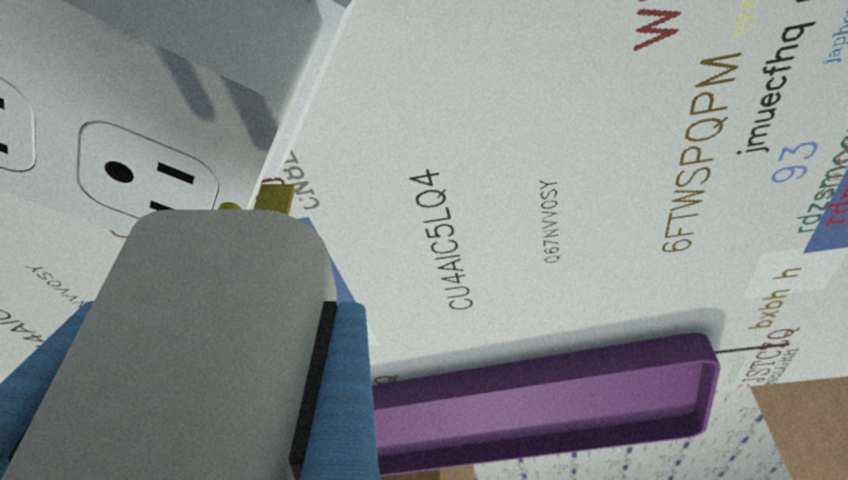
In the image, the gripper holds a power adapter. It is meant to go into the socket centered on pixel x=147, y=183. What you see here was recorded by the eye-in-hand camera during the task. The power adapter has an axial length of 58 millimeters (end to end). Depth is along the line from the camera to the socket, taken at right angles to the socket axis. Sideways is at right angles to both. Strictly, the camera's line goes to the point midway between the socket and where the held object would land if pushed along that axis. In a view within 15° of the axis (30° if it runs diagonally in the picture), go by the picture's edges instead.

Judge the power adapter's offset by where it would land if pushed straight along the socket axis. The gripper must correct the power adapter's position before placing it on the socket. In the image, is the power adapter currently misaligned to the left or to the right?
To the right
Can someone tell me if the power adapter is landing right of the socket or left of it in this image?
It's landing right of it.
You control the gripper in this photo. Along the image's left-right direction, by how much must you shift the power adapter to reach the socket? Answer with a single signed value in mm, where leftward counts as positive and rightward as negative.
+22 mm
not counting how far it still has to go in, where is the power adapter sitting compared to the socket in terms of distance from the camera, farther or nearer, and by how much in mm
nearer, 18 mm
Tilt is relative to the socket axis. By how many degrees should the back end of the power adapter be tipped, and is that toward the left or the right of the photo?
4.2°, toward the left.
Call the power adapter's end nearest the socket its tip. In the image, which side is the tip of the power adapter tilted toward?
Left
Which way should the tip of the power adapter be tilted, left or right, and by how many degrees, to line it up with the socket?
Right, 4.2 degrees
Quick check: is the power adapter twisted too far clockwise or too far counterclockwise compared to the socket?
counterclockwise
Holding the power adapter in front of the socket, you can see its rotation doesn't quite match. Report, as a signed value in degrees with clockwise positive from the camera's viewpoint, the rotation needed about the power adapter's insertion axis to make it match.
+28.3 degrees
